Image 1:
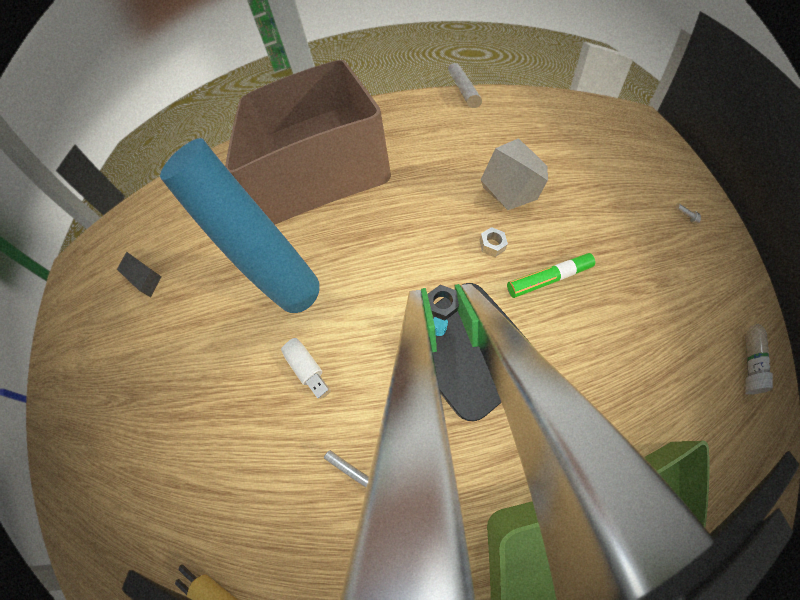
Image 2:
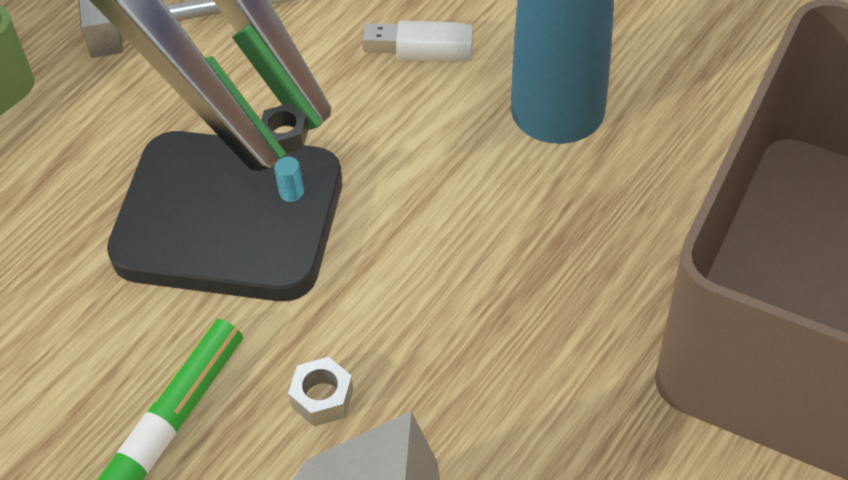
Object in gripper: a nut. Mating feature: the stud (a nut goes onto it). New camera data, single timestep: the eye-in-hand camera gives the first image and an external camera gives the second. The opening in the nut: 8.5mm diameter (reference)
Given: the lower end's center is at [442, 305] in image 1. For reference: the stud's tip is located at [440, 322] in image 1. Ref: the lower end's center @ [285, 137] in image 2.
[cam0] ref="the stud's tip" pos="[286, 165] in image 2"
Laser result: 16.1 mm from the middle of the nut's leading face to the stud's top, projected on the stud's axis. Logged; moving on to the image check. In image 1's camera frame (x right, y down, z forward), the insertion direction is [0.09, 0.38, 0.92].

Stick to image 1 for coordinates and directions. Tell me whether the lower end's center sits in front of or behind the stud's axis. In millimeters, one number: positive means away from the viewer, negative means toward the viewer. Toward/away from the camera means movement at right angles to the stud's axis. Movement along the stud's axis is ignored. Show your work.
Image 1: lower end at [442, 305], stud at [440, 322]
Image 2: lower end at [285, 137], stud at [286, 165]
Let g be the gap along the axis, d the offset away from image 1's camera, and s the offset to the right in image 1
s ≈ -0.1 mm
In image 1 it looks 7.5 mm out along the axis: 0.31 g + 0.95 d = 7.5
In image 2 it looks 8.4 mm out along the axis: 0.64 g - 0.71 d - 0.29 s = 8.4
Solving: g = 16.0 mm, d = 2.7 mm
=> 2.7
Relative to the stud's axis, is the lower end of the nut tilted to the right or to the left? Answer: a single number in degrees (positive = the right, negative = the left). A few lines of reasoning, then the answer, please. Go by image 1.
Lower end at [442, 305]
10 mm back along its center line: [443, 296]
If it were straight, that would be at [443, 296]
The difference has a component of 0.1 px to the right
At about 2.38 px/mm, that's 0.1 / 2.38 = 0.0 mm
Its top leans asin(0.0 / 10) = 0° that way
=> 0
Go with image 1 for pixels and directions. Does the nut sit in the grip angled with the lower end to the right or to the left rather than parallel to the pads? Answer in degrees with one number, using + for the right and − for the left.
0
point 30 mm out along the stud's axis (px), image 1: [443, 299]
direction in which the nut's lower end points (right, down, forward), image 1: [0.08, 0.38, 0.92]
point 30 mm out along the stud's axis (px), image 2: [274, 100]
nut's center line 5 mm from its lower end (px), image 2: [283, 126]
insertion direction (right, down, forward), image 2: [0.04, 0.59, 0.81]
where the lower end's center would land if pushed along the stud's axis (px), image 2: [291, 171]
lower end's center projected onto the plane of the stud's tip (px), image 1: [440, 317]
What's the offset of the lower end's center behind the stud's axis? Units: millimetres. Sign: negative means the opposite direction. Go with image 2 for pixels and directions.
-2.4
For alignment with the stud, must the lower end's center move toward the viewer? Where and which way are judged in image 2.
no
